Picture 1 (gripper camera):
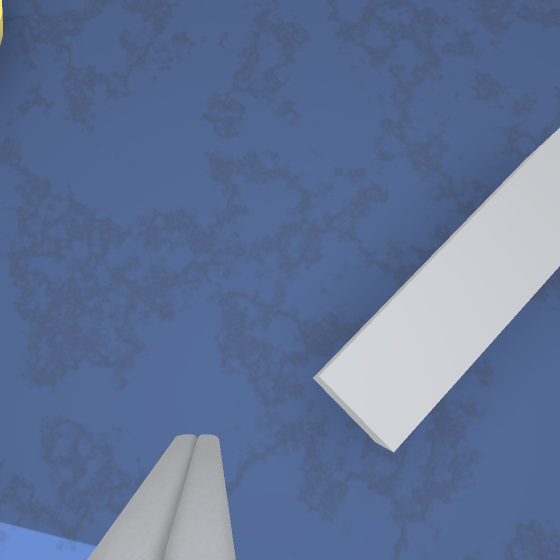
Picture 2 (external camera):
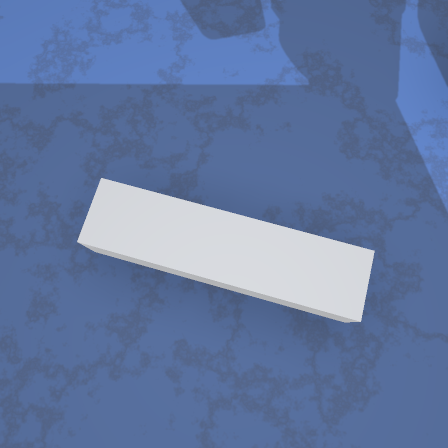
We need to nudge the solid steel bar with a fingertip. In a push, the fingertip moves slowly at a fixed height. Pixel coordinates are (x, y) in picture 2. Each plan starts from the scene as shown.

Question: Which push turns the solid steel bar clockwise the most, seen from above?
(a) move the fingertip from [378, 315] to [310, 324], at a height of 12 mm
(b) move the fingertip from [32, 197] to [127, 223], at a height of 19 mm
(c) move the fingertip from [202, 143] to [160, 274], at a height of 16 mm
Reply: (a)

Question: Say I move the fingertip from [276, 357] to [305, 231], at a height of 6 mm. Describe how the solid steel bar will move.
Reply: It slides, and turns counterclockwise by about 40° (seen from above).

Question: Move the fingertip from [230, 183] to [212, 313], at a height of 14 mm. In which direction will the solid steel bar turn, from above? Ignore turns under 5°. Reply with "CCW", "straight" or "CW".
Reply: CCW

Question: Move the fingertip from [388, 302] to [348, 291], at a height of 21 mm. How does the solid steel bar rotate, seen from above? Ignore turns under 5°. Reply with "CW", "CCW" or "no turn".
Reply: no turn

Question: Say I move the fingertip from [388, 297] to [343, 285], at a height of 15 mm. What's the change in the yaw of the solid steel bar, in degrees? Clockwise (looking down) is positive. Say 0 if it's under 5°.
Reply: 0
